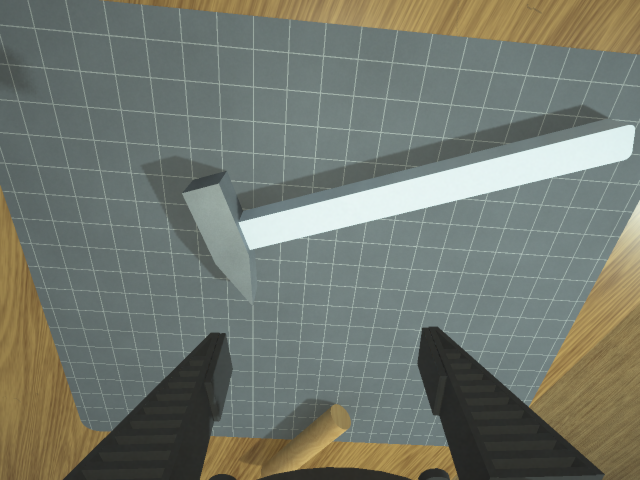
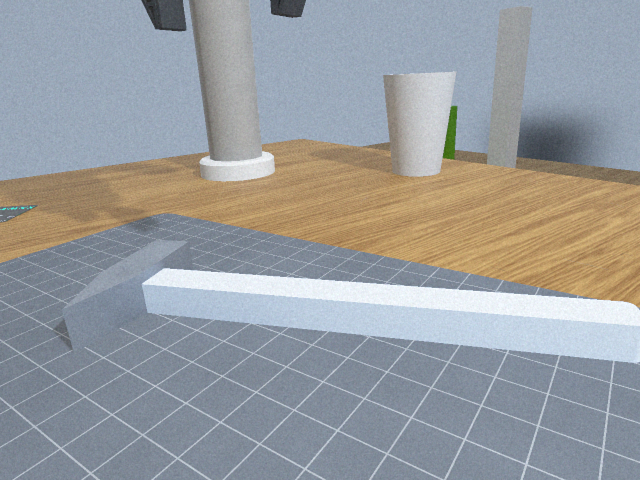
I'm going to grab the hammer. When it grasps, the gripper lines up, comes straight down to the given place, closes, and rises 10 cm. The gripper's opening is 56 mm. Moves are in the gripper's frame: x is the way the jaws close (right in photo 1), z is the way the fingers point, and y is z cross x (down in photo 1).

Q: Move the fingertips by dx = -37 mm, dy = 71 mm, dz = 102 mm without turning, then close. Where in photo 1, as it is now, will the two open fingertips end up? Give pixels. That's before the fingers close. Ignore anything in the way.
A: (219, 313) and (308, 311)

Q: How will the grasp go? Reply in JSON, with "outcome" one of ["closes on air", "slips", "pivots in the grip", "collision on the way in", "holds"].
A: {"outcome": "closes on air"}

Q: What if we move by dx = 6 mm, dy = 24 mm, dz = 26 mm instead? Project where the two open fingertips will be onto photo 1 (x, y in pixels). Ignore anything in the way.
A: (266, 344) and (410, 340)

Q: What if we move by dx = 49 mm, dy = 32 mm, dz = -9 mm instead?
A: (393, 441) and (571, 436)
